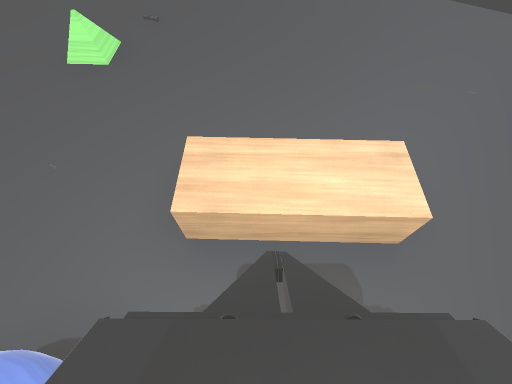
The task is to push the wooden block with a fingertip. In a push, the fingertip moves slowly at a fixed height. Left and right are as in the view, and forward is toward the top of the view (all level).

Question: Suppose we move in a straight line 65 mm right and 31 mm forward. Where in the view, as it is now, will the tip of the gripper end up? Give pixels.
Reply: [390, 202]

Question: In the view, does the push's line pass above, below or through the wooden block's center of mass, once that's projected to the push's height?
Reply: Below it

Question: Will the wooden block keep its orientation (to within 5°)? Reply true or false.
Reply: false

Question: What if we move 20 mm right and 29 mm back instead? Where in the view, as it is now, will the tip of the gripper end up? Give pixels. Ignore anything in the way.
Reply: [324, 323]

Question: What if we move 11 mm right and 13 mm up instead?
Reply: [301, 248]

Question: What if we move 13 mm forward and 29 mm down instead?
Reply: [271, 251]
